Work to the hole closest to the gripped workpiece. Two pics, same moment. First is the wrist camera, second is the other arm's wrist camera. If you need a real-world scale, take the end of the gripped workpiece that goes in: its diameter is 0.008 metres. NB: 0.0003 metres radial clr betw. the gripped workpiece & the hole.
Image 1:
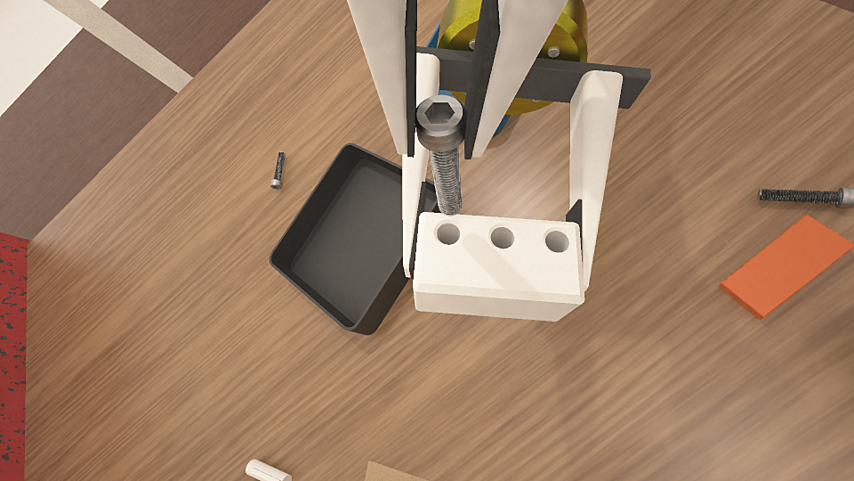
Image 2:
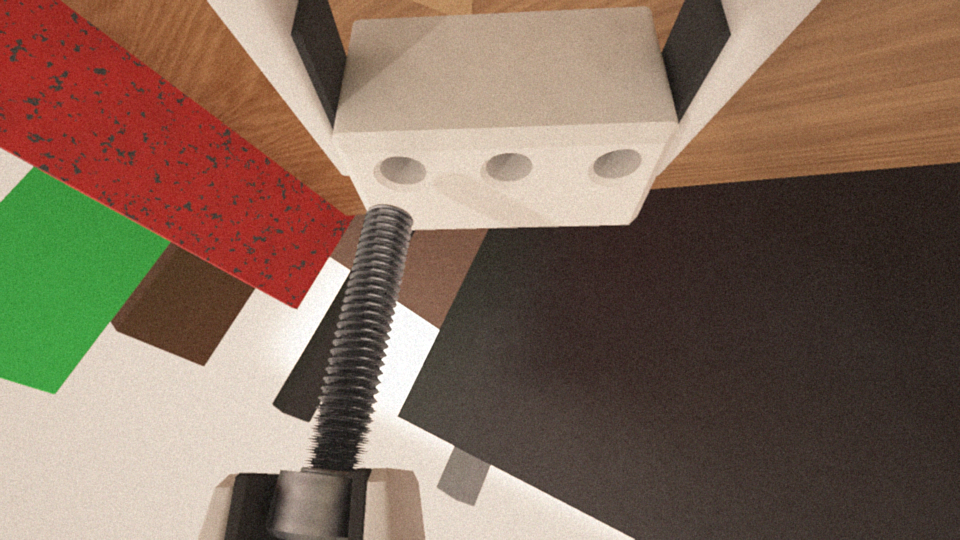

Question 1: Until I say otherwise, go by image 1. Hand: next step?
Tilt the gripped workpiece's back end 6.1° right, pivoting on its tip. Shift the gripped workpiece 5 mm towards the camera. Then guide it straight in.
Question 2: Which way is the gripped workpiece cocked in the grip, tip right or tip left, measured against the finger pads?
right
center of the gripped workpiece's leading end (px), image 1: (450, 206)
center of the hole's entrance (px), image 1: (448, 232)
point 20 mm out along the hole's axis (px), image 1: (451, 206)
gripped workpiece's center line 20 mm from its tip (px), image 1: (446, 173)
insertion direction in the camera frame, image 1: [0.00, 0.39, 0.92]
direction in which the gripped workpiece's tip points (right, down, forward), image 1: [0.11, 0.40, 0.91]
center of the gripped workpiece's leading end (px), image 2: (390, 216)
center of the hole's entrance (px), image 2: (402, 175)
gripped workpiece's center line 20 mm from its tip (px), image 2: (363, 333)
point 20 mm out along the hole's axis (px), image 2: (393, 274)
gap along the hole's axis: 12 mm
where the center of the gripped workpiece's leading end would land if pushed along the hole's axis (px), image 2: (396, 159)
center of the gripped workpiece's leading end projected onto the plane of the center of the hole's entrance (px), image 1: (448, 221)
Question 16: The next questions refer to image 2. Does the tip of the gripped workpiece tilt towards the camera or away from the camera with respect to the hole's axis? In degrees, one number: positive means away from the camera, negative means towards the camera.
-1.3
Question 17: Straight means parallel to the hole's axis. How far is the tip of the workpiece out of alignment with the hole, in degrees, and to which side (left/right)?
5.9 degrees, right
